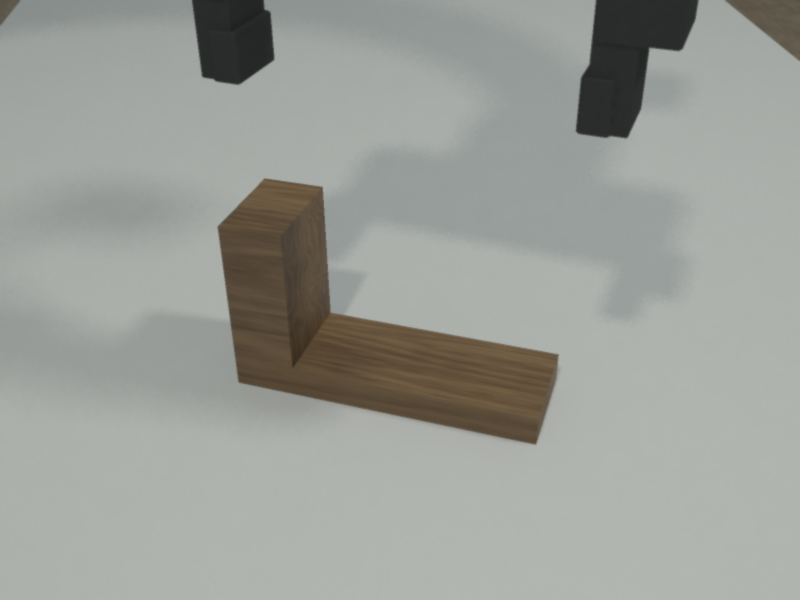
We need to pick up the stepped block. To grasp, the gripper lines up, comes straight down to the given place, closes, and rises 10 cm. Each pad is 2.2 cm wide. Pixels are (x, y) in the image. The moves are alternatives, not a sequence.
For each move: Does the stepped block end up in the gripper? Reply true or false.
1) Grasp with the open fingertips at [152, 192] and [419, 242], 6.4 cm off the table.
true
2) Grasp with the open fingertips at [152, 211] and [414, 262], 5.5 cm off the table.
true
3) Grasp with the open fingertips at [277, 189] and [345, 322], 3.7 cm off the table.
false
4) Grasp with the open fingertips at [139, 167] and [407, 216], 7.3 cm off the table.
false
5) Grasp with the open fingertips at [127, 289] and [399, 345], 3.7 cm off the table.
true
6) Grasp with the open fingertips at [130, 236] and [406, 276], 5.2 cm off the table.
true
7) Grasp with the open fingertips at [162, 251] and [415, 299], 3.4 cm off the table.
true
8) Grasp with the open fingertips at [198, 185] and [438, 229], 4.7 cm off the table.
false
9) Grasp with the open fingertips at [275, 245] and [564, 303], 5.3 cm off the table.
false
